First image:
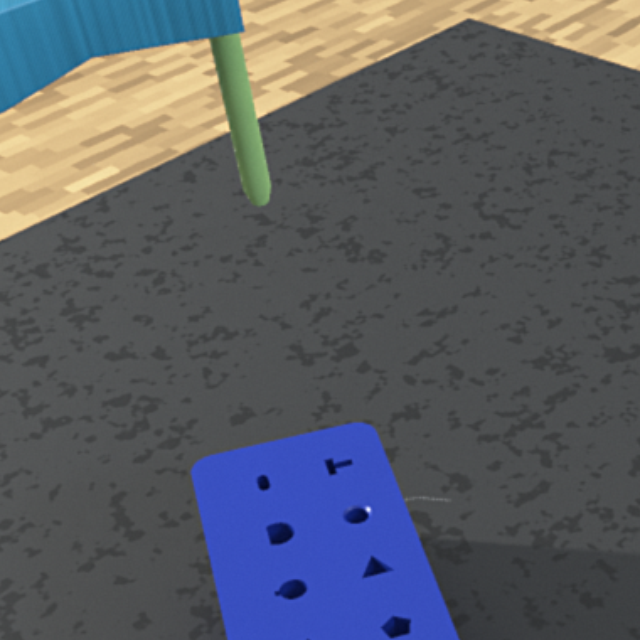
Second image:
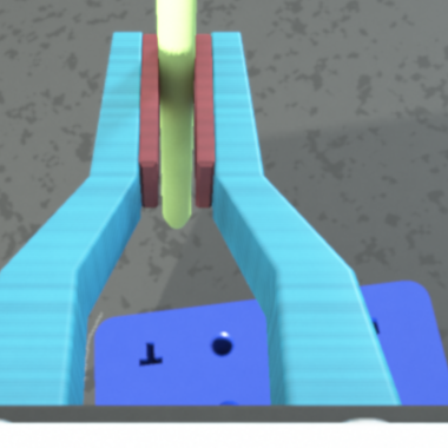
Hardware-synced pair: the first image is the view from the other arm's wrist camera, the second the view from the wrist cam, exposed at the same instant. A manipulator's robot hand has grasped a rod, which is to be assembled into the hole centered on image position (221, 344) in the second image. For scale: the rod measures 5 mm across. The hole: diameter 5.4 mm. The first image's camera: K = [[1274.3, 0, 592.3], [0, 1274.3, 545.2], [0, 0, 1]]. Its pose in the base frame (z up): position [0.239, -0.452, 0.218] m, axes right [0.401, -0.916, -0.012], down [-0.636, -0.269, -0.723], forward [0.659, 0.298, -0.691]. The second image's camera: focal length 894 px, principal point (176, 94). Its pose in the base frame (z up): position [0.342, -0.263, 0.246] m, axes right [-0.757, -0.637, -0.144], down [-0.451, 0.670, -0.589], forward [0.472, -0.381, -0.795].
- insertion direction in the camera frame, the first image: [0.01, 0.72, 0.69]
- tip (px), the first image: (259, 200)
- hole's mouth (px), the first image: (357, 514)
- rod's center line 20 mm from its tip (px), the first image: (238, 102)
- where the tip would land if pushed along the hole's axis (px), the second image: (222, 370)
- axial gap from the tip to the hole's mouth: 79.1 mm
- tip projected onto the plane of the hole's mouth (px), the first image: (327, 519)
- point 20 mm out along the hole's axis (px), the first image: (344, 445)

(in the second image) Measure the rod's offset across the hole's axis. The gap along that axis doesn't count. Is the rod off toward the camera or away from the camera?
toward the camera

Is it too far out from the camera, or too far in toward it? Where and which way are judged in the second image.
Too far in toward the camera, 6.4 mm.

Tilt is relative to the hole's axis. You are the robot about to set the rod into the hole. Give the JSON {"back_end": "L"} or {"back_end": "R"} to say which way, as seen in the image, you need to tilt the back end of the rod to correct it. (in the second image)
{"back_end": "L"}

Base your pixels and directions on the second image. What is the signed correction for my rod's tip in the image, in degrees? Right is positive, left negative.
8°
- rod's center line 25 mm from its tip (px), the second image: (176, 145)
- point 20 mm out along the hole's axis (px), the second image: (213, 314)

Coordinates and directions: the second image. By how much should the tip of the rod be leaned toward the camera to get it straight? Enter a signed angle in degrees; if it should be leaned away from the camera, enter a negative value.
2°

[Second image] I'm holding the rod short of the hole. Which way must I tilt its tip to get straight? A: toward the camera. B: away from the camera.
A
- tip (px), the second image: (176, 220)

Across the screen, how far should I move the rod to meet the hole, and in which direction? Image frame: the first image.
6.7 mm to the right

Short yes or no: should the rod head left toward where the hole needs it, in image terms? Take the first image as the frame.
No
